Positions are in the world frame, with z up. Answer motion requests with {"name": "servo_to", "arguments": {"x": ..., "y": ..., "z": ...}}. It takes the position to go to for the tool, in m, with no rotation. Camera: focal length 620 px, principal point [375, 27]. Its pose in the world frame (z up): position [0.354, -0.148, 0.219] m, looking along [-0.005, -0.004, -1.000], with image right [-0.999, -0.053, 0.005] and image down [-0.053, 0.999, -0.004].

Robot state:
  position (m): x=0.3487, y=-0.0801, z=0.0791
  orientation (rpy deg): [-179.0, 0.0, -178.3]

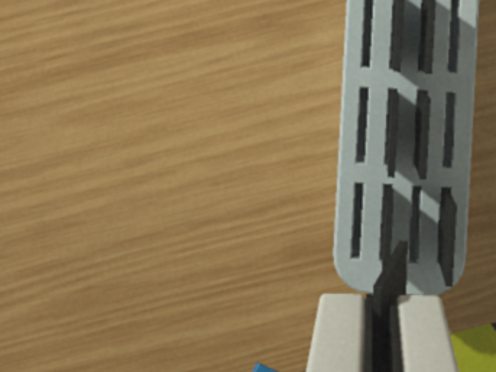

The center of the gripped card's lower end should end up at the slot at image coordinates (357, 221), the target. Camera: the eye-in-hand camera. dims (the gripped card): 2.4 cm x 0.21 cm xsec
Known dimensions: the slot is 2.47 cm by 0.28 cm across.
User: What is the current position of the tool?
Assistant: x=0.3487, y=-0.0801, z=0.0791
